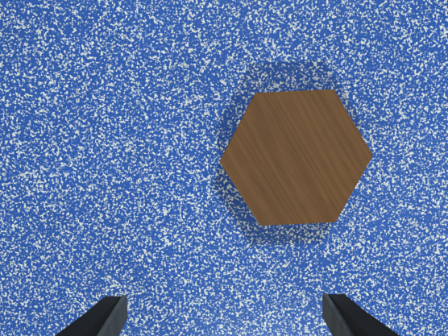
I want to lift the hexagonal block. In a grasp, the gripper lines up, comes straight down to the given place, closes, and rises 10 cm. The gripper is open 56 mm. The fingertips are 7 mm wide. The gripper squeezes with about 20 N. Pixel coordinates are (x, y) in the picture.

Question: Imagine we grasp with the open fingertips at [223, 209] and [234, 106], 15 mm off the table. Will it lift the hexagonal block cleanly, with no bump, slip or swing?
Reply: No
